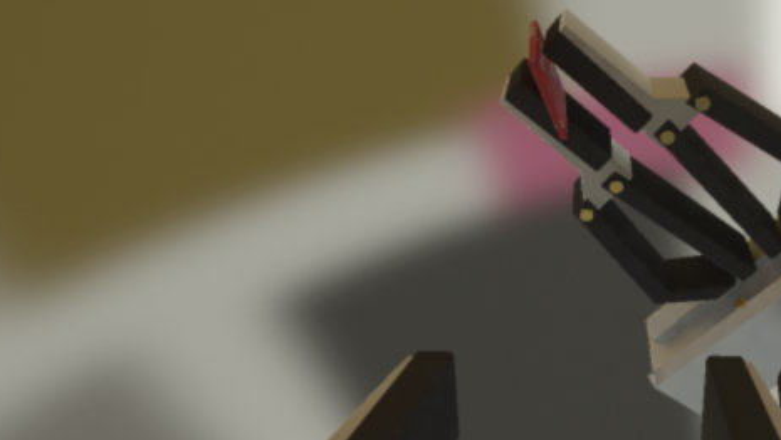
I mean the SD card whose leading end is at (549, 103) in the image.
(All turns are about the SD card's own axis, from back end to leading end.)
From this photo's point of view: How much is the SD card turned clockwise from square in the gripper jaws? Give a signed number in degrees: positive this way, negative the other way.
+30
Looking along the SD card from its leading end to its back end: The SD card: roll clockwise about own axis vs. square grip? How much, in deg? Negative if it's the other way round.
+30
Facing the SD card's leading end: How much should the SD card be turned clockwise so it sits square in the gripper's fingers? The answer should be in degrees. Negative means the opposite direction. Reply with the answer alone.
-30
